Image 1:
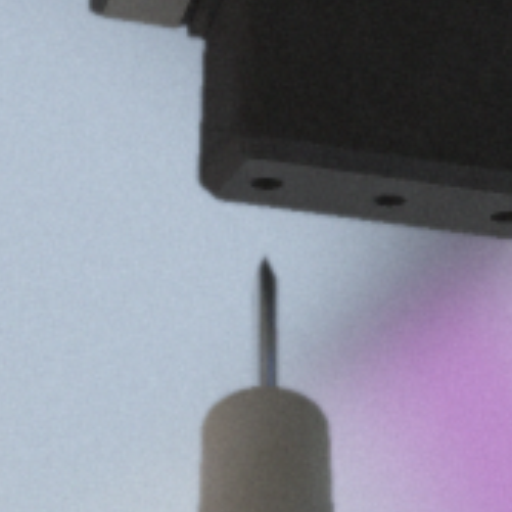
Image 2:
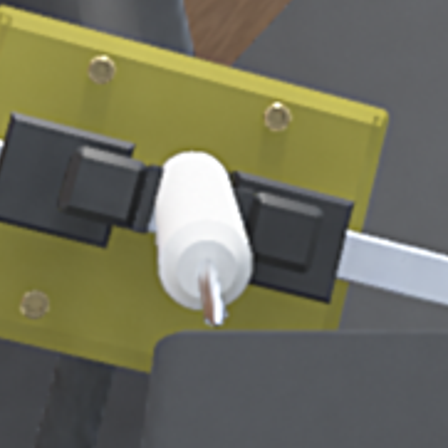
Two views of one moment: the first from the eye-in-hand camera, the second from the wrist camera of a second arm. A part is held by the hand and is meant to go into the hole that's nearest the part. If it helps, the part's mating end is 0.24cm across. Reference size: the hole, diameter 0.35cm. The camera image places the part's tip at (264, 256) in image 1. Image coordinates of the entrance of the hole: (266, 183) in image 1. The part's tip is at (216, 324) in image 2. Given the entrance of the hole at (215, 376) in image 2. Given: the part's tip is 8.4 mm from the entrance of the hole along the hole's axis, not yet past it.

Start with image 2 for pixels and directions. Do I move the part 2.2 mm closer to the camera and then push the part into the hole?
Not yet. Tilt the part's rear end 5 degrees right and 33 degrees closer to the camera, pivoting on its leading end. Then make that move, and slide it straight in.

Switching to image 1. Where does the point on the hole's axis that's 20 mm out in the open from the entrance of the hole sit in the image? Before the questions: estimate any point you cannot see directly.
(260, 378)

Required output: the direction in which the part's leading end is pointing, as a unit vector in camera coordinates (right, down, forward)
[-0.01, -0.55, 0.83]

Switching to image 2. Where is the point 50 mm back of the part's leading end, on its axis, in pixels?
(196, 215)

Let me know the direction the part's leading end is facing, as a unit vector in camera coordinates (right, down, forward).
[0.15, 0.07, -0.99]

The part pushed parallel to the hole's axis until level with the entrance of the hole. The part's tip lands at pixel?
(210, 390)

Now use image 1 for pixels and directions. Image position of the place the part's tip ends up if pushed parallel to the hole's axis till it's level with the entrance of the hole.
(267, 175)

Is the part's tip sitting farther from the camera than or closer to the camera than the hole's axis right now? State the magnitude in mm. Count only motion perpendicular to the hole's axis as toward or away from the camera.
Closer, 2.3 mm

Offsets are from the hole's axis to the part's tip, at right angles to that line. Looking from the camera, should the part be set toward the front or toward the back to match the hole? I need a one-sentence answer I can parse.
It should be set toward the back.

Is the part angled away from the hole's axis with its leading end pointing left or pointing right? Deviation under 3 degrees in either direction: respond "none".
none
